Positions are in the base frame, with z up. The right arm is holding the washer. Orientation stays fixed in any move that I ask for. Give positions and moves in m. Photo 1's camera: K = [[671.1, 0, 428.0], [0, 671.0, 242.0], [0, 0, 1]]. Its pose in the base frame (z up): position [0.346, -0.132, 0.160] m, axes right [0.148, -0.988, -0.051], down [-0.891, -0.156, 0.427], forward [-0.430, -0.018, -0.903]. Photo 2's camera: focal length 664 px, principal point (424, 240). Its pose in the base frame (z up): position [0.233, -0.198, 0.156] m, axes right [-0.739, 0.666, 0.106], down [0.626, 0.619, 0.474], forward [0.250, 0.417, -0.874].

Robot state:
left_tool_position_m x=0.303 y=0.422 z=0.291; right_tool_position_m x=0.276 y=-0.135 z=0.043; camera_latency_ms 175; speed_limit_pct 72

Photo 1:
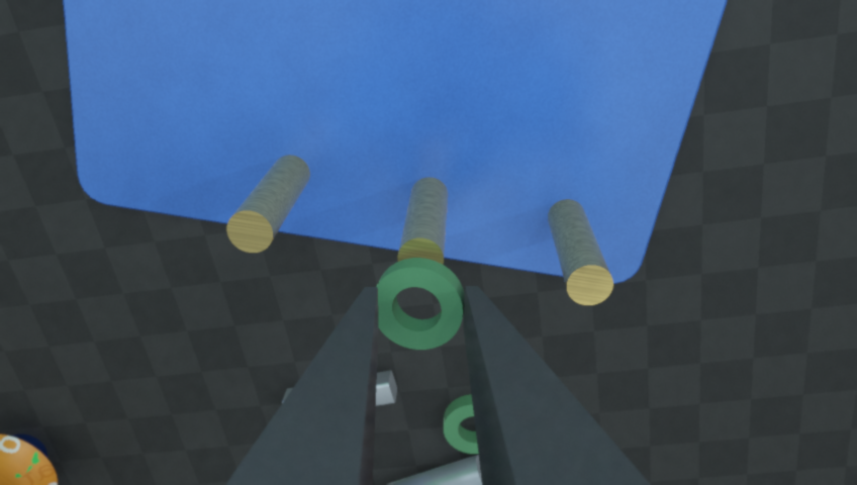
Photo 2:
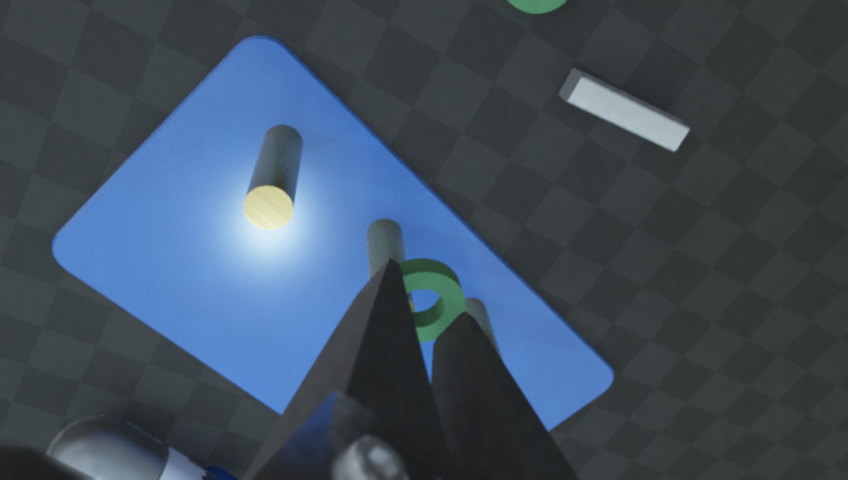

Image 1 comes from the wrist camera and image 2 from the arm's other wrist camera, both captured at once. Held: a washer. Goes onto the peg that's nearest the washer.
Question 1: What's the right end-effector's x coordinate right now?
0.276

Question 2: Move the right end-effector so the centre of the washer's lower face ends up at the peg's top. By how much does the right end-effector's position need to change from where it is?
x=0.008 y=0.001 z=-0.002
